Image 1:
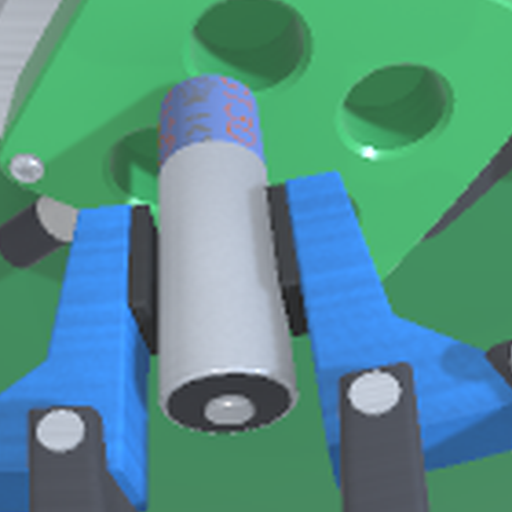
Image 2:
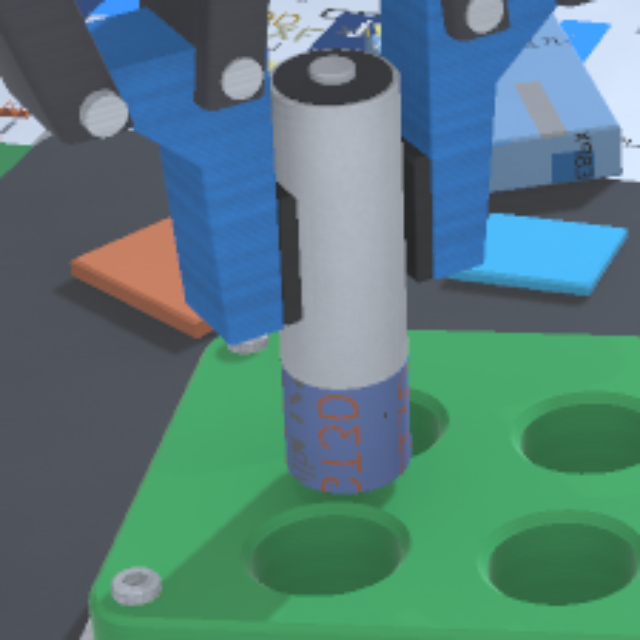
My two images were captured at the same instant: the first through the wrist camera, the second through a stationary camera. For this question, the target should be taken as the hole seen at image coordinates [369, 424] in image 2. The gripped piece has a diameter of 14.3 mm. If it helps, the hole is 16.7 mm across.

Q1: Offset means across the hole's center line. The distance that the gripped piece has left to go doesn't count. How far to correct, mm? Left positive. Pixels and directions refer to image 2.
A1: -2.8 mm
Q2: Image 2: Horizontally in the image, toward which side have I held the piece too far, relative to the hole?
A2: The left.
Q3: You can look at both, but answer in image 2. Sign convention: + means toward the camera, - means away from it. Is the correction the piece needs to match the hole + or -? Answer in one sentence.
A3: The correction is -.
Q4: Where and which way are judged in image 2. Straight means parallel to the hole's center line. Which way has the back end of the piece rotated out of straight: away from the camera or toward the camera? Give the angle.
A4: Toward the camera, 3.1°
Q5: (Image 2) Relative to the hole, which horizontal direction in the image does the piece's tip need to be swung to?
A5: Right
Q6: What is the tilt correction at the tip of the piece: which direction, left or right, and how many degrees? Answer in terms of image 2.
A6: Right, 1.7°
